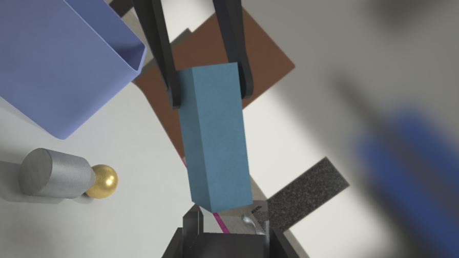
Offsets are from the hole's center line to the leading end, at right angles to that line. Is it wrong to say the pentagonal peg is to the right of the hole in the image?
Yes
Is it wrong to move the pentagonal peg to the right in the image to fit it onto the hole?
No
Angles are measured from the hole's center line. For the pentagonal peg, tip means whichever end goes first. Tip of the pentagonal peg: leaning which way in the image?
Right
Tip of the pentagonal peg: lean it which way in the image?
Left
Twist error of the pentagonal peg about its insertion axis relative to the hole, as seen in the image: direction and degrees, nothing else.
counterclockwise 22°
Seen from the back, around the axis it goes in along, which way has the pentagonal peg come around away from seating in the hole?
Counterclockwise
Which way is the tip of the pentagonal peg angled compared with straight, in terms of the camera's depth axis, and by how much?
Away from the camera, 10°
